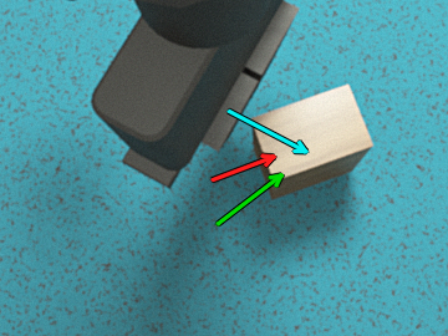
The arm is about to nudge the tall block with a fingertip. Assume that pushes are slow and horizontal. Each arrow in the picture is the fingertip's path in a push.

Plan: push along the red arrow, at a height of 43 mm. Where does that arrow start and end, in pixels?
From (212, 179) to (273, 156)

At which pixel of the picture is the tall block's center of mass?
(306, 147)

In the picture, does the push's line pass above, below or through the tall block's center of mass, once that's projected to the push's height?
Through it

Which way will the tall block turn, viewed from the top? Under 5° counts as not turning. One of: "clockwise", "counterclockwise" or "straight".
straight
